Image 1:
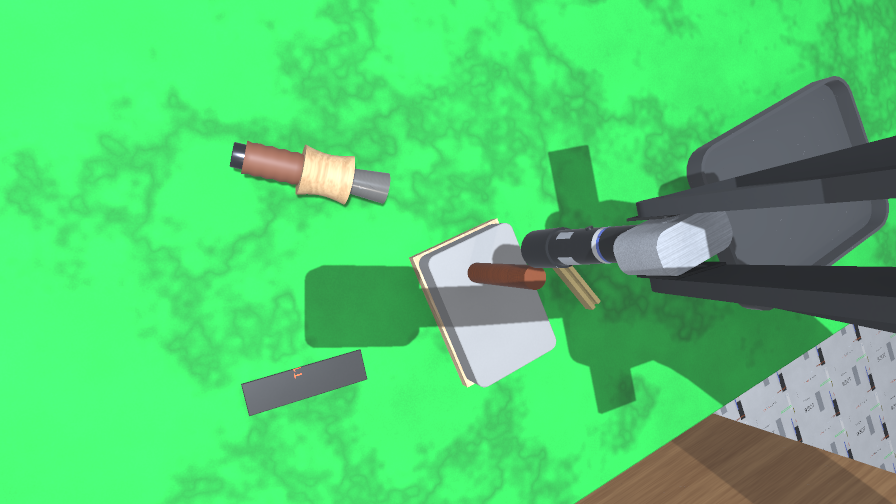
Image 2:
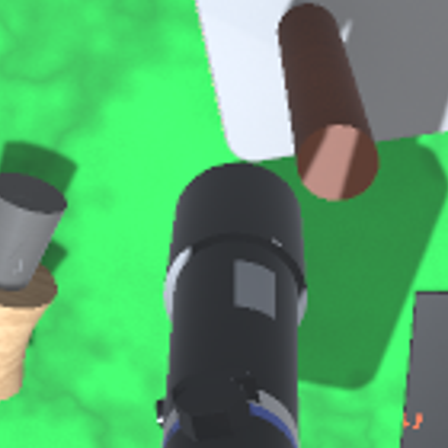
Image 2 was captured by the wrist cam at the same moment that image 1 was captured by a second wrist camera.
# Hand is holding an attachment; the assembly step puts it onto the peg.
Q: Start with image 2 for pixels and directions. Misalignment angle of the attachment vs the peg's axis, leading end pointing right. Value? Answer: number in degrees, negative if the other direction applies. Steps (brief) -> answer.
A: Leading end at (238, 219)
30 mm back along its center line: (233, 352)
If it were straight, that would be at (241, 352)
The difference has a component of 8.1 px left
At about 10.57 px/mm, that's 8.1 / 10.57 = 0.8 mm
Its back end leans asin(0.8 / 30) = 2° that way, so its leading end points right
Final answer: 2

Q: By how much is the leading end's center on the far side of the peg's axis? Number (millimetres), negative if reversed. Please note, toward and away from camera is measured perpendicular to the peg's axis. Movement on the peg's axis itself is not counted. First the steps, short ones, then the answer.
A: Image 2: leading end at (238, 219), peg at (338, 163)
Image 1: leading end at (537, 249), peg at (535, 277)
Let g be the gap along the axis, d the offset away from image 2's camera, and s the offset to the right in image 2
s ≈ -12.6 mm
In image 2 it looks 3.9 mm out along the axis: 0.39 g + 0.92 d + 0.1 s = 3.9
In image 1 it looks 0.0 mm out along the axis: 0.49 g - 0.79 d + 0.38 s = 0.0
Solving: g = 11.2 mm, d = 0.9 mm
Final answer: 0.9

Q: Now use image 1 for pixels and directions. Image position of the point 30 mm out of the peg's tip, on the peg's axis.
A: (576, 280)

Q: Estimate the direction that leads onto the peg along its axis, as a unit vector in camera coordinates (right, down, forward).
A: [-0.36, 0.00, 0.93]

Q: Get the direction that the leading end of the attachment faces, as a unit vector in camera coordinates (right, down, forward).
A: [-0.35, 0.02, 0.94]

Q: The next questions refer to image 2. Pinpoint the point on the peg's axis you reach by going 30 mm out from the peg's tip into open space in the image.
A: (362, 274)

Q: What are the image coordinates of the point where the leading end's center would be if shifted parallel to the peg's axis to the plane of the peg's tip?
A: (237, 181)

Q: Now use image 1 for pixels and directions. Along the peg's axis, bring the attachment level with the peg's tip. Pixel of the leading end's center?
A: (523, 249)
